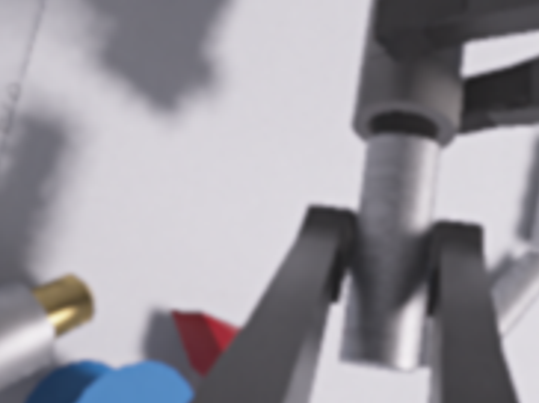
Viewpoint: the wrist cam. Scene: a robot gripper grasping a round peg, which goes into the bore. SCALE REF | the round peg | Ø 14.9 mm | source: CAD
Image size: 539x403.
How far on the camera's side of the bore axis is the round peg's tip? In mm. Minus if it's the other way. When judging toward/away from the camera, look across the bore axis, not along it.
+12.1

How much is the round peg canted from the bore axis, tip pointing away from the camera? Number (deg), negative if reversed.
-10

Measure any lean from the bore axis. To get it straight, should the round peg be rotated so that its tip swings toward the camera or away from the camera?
Away from the camera

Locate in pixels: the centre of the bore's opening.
(403, 130)

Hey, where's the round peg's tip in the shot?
(403, 147)

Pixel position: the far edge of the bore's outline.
(401, 147)

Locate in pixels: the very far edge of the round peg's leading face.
(401, 158)

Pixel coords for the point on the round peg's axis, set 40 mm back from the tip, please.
(378, 349)

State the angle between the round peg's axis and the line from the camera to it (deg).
72°

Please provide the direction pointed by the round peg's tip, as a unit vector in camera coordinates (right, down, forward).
[0.13, -0.97, 0.20]

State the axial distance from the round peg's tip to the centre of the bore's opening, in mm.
10.7 mm

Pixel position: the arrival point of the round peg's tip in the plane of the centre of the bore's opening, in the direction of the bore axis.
(409, 100)
